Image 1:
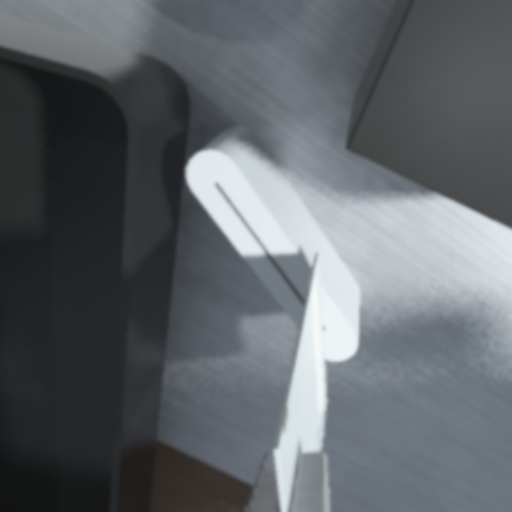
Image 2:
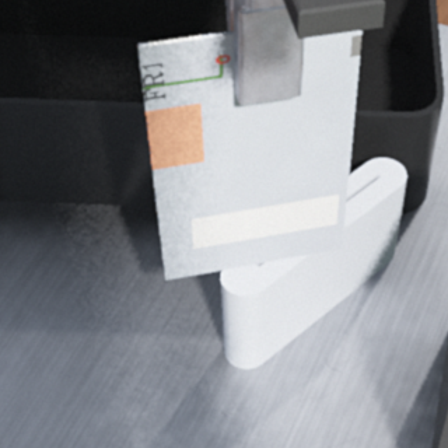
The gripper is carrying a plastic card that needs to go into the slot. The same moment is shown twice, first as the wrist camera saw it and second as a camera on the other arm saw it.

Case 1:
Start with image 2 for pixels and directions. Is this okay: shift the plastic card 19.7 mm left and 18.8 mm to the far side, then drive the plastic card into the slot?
Not yet. That move goes the wrong way. Roll the plastic card 31° counterclockwise, as seen from its back end. Shift the plastic card 19.7 mm right and 18.8 mm to the far side. Then push it straight in.
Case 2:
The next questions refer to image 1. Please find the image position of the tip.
(321, 332)
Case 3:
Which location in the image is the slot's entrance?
(273, 262)
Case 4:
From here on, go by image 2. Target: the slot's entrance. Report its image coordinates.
(320, 218)
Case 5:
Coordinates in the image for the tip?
(254, 263)
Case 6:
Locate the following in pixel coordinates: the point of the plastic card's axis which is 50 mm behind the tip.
(253, 141)
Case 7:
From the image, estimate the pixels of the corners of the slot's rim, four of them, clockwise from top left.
(258, 262), (376, 175), (379, 177), (261, 265)
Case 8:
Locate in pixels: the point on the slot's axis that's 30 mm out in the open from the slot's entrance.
(325, 148)
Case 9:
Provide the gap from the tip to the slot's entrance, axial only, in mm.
0.1 mm
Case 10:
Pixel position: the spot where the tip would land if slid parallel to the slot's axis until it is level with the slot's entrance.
(254, 263)
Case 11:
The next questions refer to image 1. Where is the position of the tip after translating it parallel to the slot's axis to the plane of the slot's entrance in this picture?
(321, 331)
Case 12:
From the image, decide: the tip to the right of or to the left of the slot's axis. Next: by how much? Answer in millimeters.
right, 19.2 mm
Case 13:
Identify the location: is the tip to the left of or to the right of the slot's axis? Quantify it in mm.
right, 19.2 mm
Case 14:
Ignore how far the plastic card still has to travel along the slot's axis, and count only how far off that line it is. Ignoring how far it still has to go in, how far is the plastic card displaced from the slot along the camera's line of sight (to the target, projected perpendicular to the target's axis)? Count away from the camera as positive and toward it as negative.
+19.3 mm
